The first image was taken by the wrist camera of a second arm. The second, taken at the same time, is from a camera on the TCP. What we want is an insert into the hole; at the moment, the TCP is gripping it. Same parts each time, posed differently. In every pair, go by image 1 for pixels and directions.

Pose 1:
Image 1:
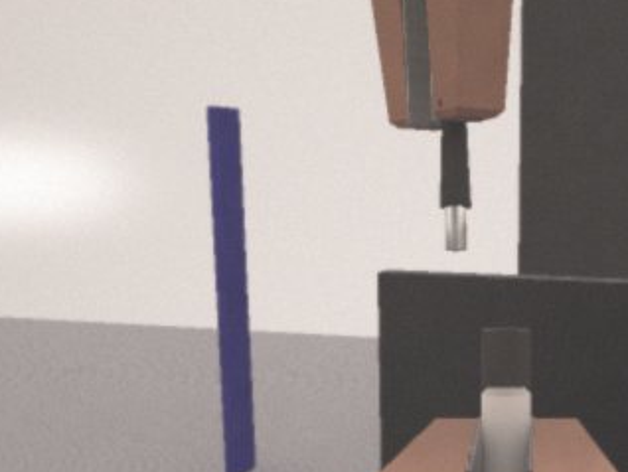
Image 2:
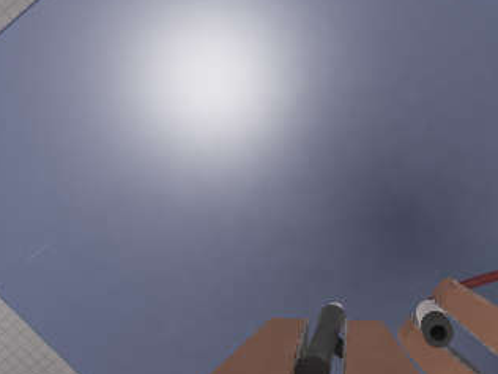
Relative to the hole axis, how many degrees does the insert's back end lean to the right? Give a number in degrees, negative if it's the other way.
-1
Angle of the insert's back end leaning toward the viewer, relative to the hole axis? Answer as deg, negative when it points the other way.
-3
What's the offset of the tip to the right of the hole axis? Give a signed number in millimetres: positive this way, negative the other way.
-8.3
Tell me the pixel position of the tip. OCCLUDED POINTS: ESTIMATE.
x=456, y=250
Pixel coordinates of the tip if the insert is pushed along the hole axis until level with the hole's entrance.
x=456, y=321

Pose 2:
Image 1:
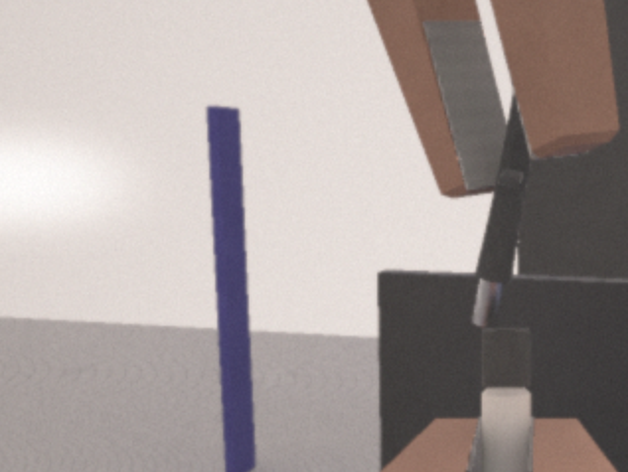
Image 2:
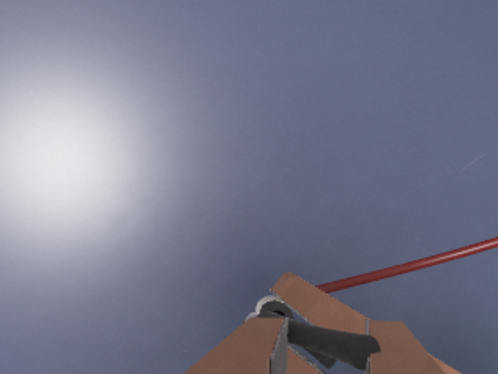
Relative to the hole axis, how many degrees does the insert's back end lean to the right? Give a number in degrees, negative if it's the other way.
+11
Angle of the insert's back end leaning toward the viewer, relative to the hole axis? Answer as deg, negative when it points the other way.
+15
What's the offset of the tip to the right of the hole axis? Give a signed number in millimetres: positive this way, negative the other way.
-3.4
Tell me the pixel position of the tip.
x=484, y=323
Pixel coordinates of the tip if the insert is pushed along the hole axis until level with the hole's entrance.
x=484, y=327

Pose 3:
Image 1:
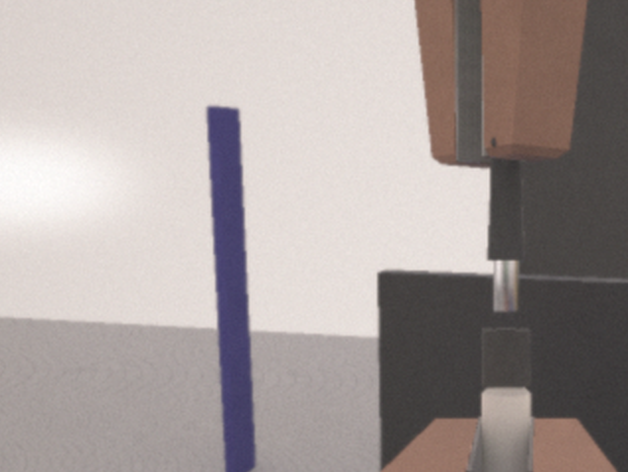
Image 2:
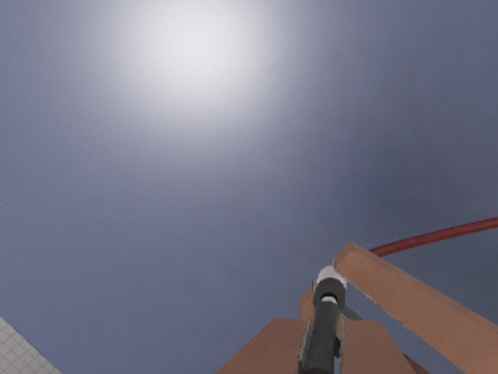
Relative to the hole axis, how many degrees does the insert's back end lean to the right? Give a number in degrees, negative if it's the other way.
0
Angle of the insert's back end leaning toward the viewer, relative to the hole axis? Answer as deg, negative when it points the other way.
0
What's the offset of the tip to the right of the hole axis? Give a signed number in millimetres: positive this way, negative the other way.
0.0
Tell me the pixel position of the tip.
x=505, y=311
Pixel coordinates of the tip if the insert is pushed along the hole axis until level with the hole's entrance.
x=506, y=329
